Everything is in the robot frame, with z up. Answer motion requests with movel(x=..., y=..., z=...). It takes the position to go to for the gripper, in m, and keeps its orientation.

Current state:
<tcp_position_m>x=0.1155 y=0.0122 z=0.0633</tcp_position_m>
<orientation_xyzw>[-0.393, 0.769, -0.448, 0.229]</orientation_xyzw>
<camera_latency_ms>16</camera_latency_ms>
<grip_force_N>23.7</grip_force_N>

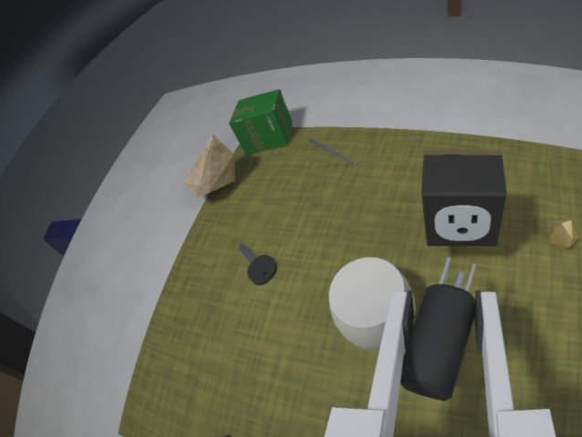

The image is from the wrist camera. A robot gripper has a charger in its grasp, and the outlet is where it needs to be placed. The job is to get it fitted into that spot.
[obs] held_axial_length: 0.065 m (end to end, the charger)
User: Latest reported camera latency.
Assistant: 16 ms
